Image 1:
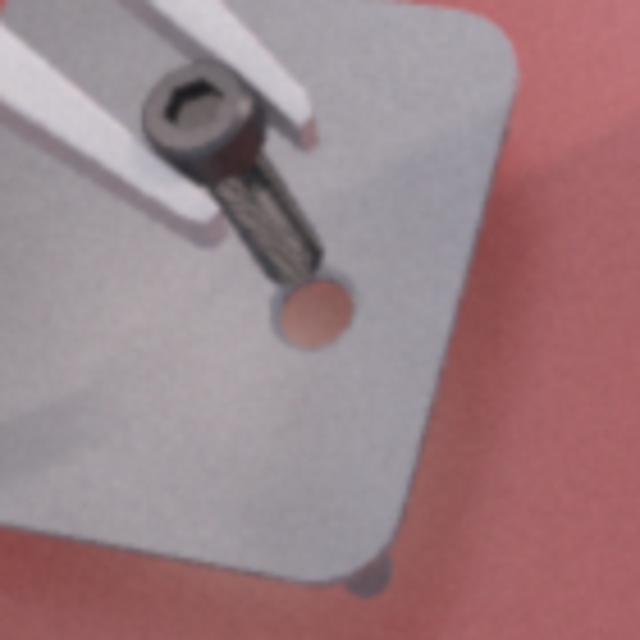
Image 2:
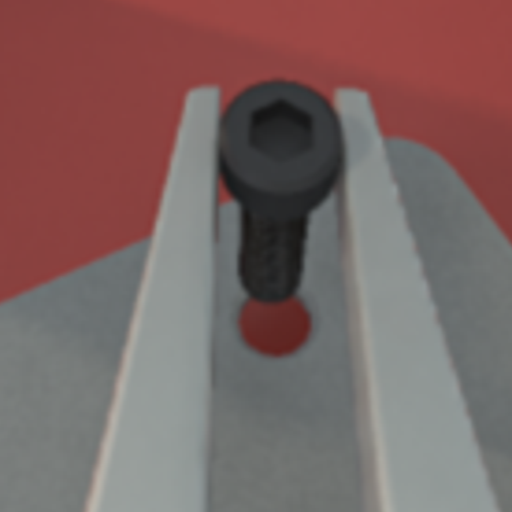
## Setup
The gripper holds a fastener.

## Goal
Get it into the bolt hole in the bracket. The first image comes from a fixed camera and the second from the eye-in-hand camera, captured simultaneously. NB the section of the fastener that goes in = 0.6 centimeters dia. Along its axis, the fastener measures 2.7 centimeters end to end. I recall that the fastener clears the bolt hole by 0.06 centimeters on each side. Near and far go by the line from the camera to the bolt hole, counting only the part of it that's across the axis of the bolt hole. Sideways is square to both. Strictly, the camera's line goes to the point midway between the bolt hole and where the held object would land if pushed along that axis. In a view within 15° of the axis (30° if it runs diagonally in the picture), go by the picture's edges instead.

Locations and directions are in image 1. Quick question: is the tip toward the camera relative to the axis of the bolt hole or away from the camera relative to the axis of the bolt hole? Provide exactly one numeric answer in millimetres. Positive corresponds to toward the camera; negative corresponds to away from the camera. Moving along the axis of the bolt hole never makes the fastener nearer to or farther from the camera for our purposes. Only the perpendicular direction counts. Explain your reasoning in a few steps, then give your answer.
Image 1: tip at [293, 259], bolt hole at [314, 308]
Image 2: tip at [269, 273], bolt hole at [275, 316]
Let g be the gap along the axis, d the offset away from image 1's camera, and s the offset to the right in image 1
s ≈ 0.5 mm
In image 1 it looks 4.8 mm out along the axis: 0.44 g + 0.9 d = 4.8
In image 2 it looks 3.6 mm out along the axis: 0.46 g - 0.85 d + 0.25 s = 3.6
Solving: g = 9.1 mm, d = 0.9 mm
Final answer: -0.9

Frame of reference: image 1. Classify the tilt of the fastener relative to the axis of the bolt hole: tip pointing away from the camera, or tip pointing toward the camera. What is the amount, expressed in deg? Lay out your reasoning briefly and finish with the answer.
If it were straight, the fastener would be seen about 27° from end-on
It's seen about 34° from end-on
Its tail end leans 34 - 27 = 7° away from the camera, so its tip points toward the camera
Final answer: Toward, 7 deg

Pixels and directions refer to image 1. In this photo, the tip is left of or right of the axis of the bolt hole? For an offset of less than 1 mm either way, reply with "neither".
neither
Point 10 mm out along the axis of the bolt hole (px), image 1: [290, 265]
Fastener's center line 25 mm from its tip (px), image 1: [199, 115]
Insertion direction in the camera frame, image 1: [0.09, 0.50, 0.86]
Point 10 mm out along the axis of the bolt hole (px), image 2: [278, 261]
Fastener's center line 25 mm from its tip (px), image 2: [280, 140]
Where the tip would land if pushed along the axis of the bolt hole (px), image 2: [267, 322]
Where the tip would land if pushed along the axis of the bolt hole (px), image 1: [314, 298]
